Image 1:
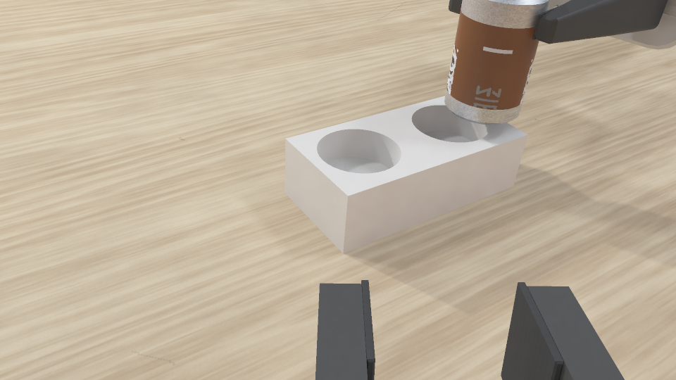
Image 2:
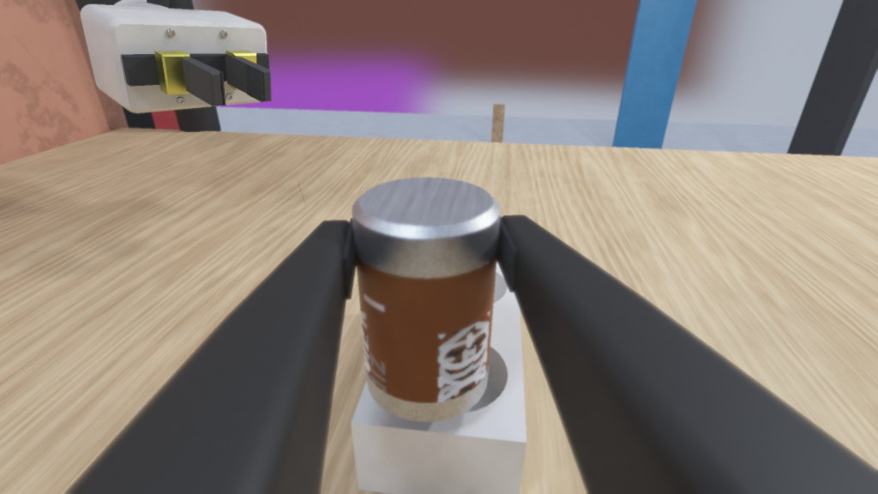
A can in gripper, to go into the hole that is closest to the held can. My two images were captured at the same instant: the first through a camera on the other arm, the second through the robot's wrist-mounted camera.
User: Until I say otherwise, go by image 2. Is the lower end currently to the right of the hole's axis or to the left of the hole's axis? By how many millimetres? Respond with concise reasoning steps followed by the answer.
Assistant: Lower end at (427, 378), hole at (451, 369)
Gap along the axis ≈ 8.2 mm
Pushed straight in, it lands at (427, 396)
Its miss has a component of 23.4 px to the left
Scale that way ≈ 2.87 px/mm
Offset = 23.4 / 2.87 = 8.2 mm
Final answer: left, 8.2 mm
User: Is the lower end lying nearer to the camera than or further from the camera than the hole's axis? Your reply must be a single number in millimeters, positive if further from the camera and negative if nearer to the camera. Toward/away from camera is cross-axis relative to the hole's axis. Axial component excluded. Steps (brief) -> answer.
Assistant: Image 2: lower end at (427, 378), hole at (451, 369)
Image 1: lower end at (481, 108), hole at (450, 122)
Let g be the gap along the axis, d the offset away from image 2's camera, and s the offset to the right in image 2
s ≈ -8.1 mm
In image 2 it looks -3.0 mm out along the axis: 0.74 g + 0.68 d + 0.02 s = -3.0
In image 1 it looks 9.9 mm out along the axis: 0.89 g - 0.37 d + 0.27 s = 9.9
Solving: g = 8.2 mm, d = -13.0 mm
Final answer: -13.0
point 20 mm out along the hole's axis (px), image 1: (456, 88)
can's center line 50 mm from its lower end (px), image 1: (502, 14)
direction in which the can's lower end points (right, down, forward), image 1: [-0.06, 0.82, 0.58]
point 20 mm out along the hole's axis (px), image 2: (452, 324)
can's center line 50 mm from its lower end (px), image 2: (426, 241)
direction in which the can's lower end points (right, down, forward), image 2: [-0.01, 0.89, 0.46]
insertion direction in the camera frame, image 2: [-0.01, 0.89, 0.46]
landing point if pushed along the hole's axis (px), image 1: (478, 122)
